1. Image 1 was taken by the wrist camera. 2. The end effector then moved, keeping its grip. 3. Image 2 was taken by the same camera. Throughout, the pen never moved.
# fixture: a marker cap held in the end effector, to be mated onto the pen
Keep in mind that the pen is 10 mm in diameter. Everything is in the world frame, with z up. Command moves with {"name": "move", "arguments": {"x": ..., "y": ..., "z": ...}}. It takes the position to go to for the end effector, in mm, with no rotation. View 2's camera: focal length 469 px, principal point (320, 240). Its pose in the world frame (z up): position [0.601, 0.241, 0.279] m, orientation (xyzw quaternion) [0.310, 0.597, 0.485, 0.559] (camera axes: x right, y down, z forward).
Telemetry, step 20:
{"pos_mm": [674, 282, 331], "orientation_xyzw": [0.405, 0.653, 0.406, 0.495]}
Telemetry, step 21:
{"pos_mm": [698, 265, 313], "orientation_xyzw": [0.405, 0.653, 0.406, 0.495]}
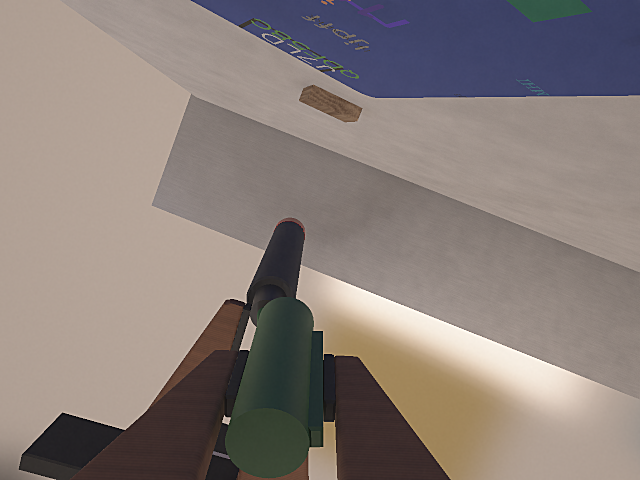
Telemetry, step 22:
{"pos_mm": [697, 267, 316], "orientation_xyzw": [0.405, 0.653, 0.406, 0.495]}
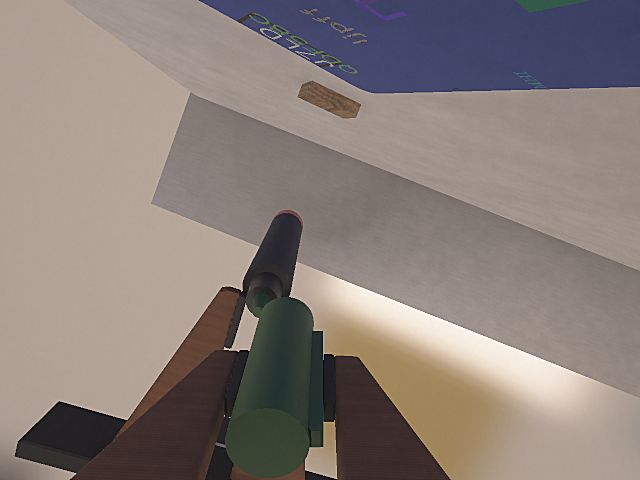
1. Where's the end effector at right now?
[697, 267, 316]

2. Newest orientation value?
[0.405, 0.653, 0.406, 0.495]

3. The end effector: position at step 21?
[698, 265, 313]

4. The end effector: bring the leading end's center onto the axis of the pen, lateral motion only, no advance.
{"name": "move", "arguments": {"x": 698, "y": 260, "z": 318}}
